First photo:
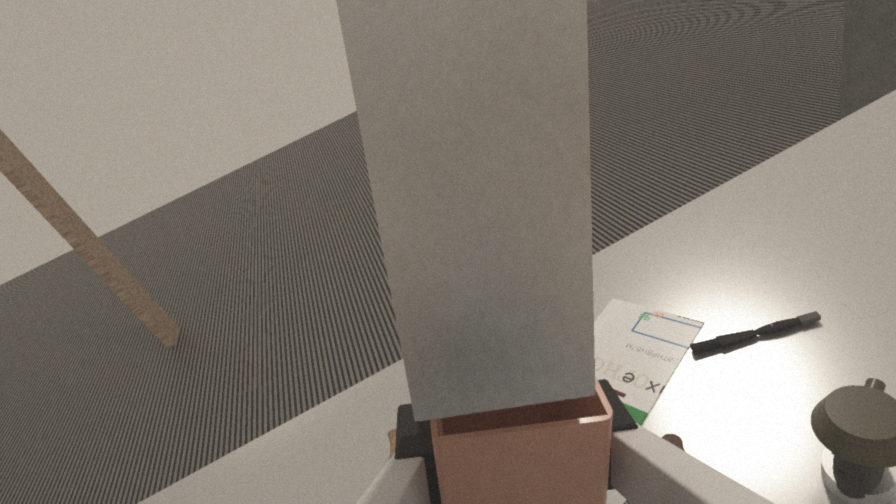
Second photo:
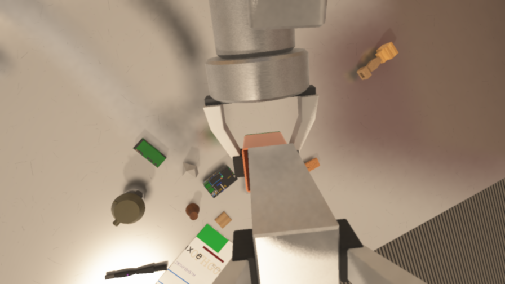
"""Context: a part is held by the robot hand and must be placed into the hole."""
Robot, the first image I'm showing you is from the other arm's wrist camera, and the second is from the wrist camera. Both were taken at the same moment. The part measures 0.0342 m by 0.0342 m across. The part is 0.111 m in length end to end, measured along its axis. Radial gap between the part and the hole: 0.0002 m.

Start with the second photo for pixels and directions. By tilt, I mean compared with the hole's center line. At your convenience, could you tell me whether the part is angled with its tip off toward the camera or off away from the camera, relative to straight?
Toward

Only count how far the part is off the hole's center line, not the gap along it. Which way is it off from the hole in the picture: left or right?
Right

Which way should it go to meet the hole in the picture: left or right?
Left

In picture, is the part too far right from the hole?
Yes

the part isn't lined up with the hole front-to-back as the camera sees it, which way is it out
forward, toward the camera
